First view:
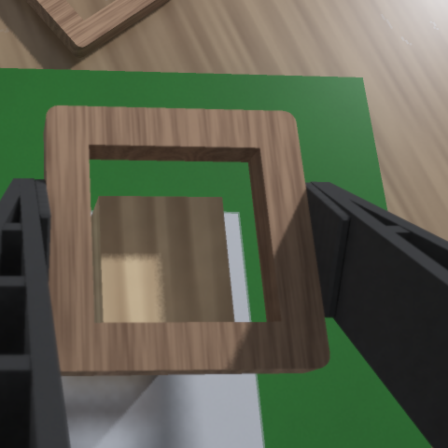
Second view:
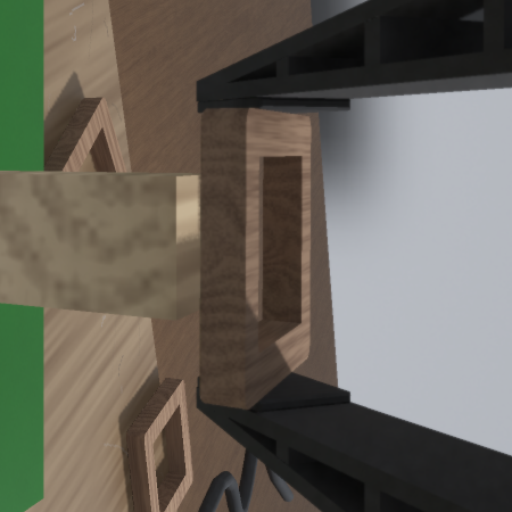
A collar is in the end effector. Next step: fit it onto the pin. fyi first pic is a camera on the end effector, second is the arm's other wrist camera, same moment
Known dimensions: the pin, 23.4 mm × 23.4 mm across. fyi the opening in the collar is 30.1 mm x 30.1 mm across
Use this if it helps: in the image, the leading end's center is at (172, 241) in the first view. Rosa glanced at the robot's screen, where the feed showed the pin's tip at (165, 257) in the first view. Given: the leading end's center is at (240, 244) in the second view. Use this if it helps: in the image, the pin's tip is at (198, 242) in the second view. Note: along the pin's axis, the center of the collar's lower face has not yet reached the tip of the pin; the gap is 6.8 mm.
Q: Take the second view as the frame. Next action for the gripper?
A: It's lined up and straight, so slide it straight on.

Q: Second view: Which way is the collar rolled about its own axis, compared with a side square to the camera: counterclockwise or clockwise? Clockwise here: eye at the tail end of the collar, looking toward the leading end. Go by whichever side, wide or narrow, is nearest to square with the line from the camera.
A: Counterclockwise

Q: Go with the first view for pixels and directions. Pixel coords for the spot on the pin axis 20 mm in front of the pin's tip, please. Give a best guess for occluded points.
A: (191, 225)

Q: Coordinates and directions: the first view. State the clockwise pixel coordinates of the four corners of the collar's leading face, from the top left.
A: (43, 121), (281, 126), (315, 373), (45, 376)

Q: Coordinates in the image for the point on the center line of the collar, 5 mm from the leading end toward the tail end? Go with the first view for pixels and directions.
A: (179, 233)

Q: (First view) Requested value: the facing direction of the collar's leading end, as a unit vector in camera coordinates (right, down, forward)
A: [-0.10, 0.38, 0.92]

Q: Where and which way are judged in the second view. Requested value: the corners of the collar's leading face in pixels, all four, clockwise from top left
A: (200, 108), (273, 117), (271, 351), (198, 405)

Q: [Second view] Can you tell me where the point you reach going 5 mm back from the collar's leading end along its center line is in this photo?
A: (270, 246)

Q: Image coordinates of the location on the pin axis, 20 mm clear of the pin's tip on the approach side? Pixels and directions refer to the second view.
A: (321, 249)

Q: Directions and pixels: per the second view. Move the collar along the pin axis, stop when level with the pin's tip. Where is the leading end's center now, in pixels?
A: (200, 242)

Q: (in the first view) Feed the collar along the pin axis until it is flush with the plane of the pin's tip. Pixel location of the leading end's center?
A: (165, 251)
